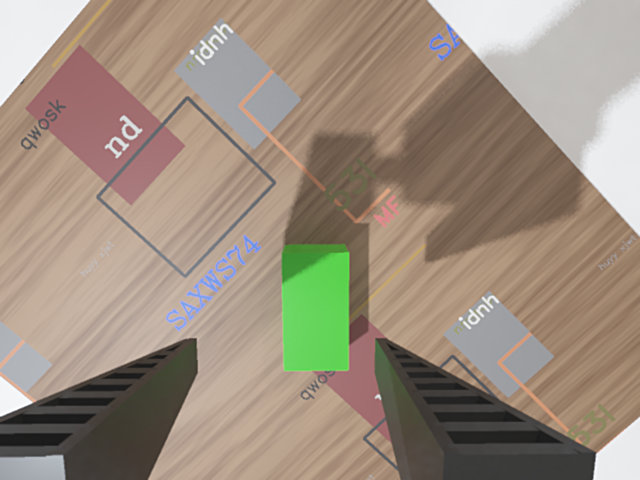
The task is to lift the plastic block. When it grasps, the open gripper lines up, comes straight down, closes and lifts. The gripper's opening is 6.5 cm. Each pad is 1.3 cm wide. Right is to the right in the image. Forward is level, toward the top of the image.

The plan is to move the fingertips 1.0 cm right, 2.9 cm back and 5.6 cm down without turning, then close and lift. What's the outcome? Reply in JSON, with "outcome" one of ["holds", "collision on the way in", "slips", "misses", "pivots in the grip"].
{"outcome": "holds"}

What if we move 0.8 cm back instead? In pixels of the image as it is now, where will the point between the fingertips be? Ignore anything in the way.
(286, 375)

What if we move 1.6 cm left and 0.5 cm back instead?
(243, 369)

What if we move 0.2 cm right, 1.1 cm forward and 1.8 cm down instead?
(295, 311)

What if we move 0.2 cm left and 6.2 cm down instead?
(290, 303)

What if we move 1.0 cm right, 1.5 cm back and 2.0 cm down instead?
(313, 368)

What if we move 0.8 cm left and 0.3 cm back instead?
(265, 364)

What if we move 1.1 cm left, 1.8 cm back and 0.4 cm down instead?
(259, 395)

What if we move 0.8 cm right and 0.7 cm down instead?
(309, 346)
